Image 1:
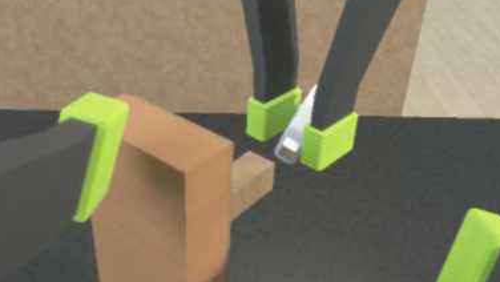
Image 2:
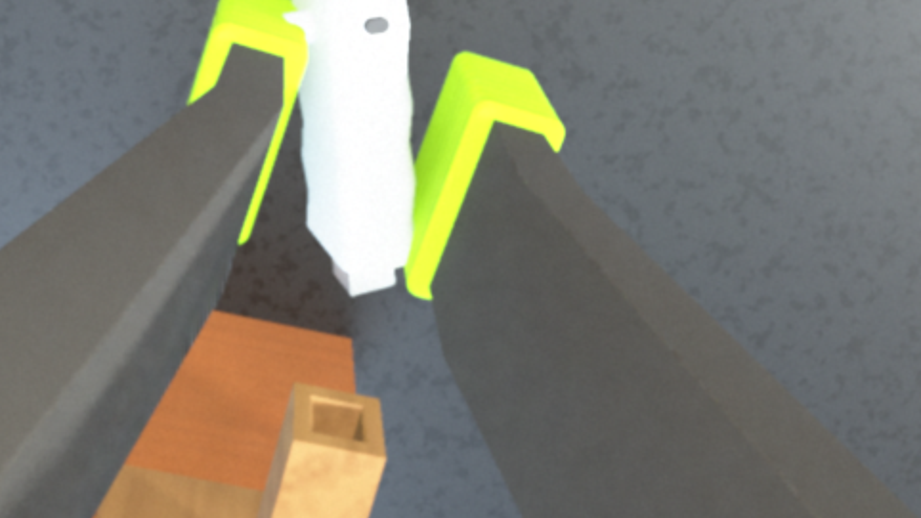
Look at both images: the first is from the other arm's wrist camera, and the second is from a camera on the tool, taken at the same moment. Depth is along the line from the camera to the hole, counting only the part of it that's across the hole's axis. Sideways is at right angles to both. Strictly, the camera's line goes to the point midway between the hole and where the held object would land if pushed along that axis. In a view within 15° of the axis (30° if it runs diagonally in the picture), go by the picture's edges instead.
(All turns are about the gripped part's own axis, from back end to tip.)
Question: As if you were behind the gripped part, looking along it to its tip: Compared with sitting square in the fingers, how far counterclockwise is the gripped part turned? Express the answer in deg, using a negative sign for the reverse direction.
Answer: 19.8
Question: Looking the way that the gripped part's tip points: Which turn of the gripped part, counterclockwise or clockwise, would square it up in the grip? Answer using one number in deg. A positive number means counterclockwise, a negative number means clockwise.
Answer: -19.8
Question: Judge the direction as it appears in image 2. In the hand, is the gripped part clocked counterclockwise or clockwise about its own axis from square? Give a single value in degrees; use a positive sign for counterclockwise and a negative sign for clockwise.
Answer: 19.8
